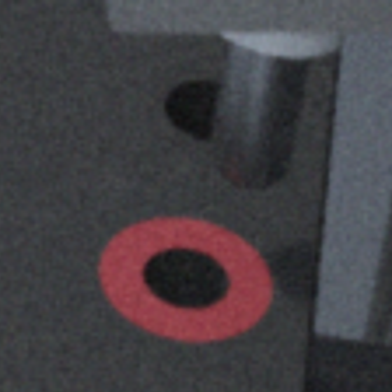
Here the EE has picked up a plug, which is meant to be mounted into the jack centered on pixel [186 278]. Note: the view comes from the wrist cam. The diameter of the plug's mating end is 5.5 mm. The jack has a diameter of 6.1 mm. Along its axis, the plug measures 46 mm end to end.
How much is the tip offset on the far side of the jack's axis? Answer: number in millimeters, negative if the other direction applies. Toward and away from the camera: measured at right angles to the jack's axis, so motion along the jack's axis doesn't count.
5.8
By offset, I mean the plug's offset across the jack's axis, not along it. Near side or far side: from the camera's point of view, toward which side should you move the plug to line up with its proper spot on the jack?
Near side
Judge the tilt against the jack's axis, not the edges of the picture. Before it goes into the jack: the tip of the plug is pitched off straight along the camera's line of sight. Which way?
Toward the lens
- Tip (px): (247, 172)
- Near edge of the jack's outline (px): (181, 309)
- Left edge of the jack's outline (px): (142, 270)
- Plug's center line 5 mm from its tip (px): (259, 104)
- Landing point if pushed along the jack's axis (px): (238, 230)
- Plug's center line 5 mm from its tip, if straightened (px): (258, 108)
